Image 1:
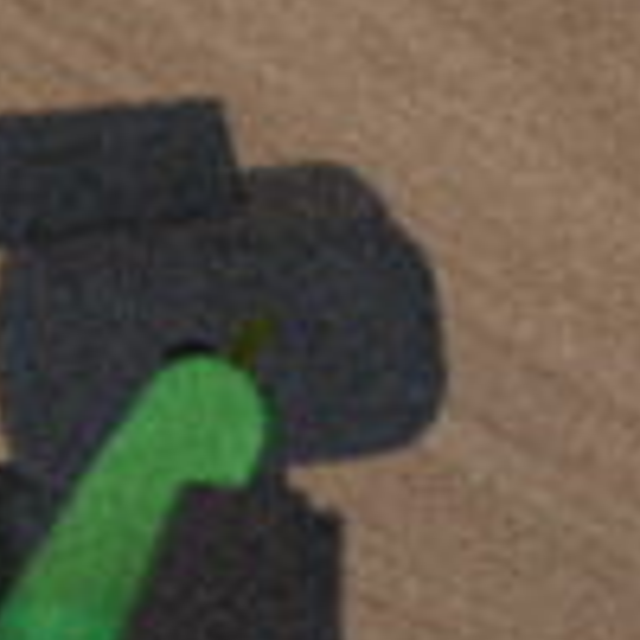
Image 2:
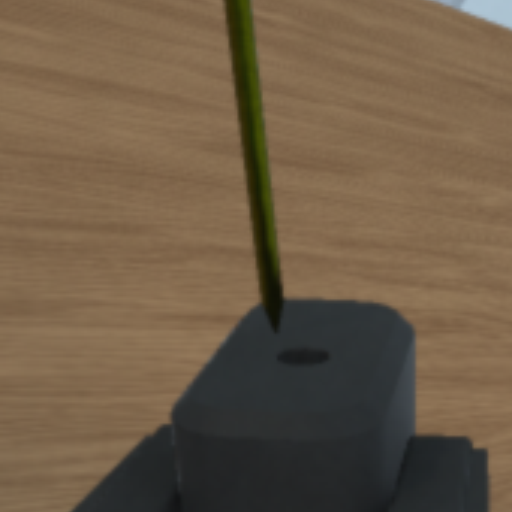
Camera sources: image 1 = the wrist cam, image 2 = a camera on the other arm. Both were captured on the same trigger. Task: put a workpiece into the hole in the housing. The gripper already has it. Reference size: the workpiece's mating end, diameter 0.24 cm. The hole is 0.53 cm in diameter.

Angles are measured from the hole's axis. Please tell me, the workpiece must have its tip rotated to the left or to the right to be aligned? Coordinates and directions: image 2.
To the left.
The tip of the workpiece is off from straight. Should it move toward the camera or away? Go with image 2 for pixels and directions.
toward
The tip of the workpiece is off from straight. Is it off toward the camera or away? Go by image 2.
away
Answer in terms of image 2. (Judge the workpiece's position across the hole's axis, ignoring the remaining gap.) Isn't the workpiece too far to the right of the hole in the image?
No
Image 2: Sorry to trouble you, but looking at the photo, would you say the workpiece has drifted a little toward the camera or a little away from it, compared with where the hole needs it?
away
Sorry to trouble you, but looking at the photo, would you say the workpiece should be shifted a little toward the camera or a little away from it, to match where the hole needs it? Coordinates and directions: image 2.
toward
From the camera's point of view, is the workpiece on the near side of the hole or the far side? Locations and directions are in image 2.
The far side.
